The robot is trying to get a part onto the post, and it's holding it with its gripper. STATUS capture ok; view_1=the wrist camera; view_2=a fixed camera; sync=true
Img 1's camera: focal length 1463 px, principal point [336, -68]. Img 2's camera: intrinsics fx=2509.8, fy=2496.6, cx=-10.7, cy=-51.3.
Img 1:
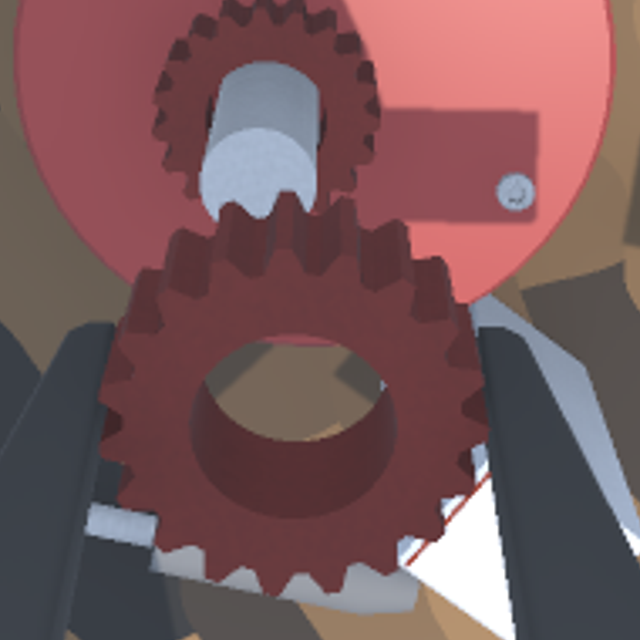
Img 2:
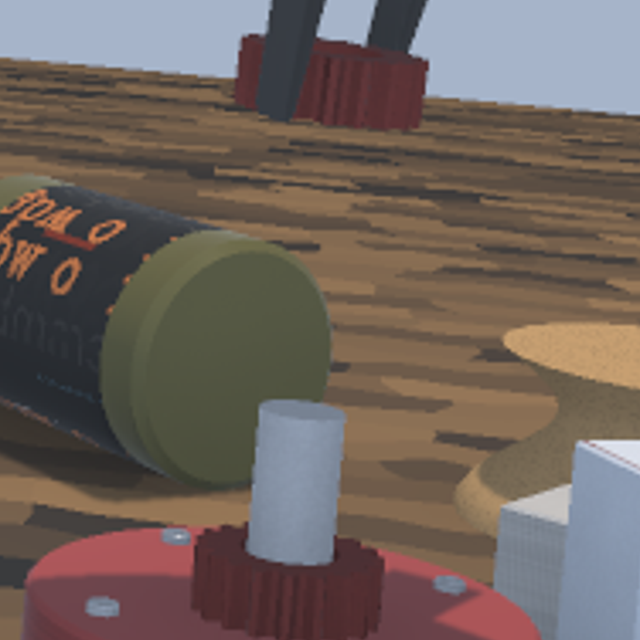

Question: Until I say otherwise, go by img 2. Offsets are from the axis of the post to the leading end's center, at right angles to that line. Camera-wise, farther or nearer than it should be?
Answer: Farther

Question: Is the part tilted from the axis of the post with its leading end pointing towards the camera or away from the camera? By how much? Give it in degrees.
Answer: 1 degree away

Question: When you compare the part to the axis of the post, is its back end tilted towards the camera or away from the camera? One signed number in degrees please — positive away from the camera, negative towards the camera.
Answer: -1

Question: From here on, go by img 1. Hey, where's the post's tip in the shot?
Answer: [258, 184]

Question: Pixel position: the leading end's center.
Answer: [296, 357]

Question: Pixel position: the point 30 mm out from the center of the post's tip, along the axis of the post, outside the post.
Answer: [242, 317]

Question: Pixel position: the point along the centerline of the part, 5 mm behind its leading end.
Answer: [294, 394]

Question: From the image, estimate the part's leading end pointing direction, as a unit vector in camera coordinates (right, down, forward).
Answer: [-0.01, -0.25, 0.97]

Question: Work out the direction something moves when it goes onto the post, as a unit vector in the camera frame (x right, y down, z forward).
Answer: [-0.01, -0.20, 0.98]

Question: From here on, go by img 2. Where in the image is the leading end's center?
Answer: [326, 112]

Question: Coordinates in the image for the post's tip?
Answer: [302, 410]

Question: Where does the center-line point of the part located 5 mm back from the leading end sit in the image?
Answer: [330, 78]

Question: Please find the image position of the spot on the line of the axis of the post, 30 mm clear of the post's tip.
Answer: [321, 201]

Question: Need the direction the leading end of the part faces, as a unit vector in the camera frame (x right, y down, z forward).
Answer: [-0.12, 0.99, 0.08]

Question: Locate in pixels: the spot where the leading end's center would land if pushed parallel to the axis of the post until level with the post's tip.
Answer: [300, 401]

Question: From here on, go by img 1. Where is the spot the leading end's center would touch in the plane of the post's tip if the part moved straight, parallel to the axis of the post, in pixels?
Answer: [304, 158]

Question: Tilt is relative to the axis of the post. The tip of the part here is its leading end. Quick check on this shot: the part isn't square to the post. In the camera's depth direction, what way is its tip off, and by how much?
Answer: Toward the camera, 3°

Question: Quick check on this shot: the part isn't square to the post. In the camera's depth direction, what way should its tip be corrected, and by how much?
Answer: Away from the camera, 3°

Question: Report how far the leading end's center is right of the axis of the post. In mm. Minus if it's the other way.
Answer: 4
